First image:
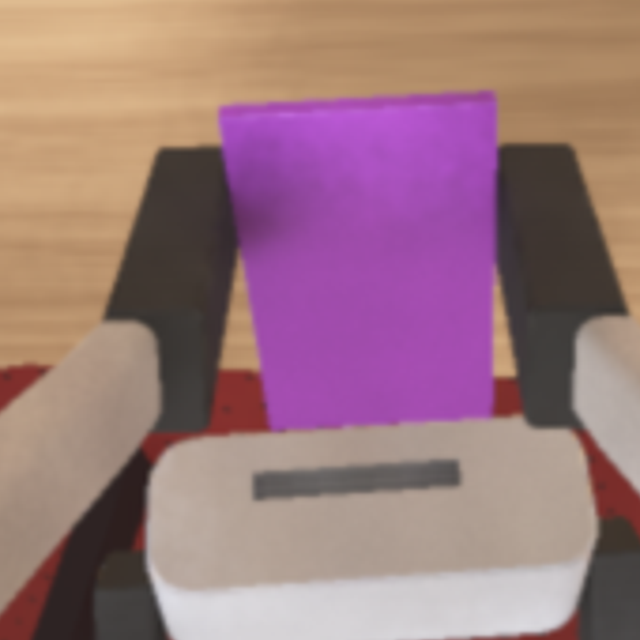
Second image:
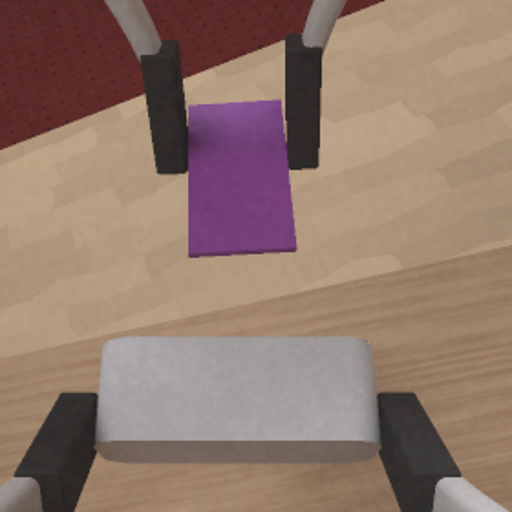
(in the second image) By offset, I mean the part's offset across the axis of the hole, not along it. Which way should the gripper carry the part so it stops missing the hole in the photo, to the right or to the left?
It should carry it to the left.
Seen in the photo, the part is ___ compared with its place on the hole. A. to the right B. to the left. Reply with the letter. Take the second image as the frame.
A
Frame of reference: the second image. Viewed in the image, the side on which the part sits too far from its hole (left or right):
Right
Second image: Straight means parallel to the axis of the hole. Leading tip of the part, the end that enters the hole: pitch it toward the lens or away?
Away
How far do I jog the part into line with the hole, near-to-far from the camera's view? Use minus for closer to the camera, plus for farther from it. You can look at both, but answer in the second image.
+5 mm
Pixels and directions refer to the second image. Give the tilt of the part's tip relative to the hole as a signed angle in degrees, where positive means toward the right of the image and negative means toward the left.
+2°
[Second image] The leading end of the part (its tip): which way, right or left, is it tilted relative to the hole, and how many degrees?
Right, 2°
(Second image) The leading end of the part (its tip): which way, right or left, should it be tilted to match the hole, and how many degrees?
Left, 2°
